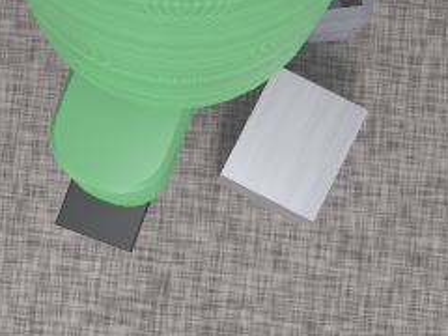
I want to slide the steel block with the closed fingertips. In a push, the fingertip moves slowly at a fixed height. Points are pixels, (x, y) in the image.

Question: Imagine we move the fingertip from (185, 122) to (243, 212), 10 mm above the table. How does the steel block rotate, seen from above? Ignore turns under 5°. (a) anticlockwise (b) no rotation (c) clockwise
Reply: a
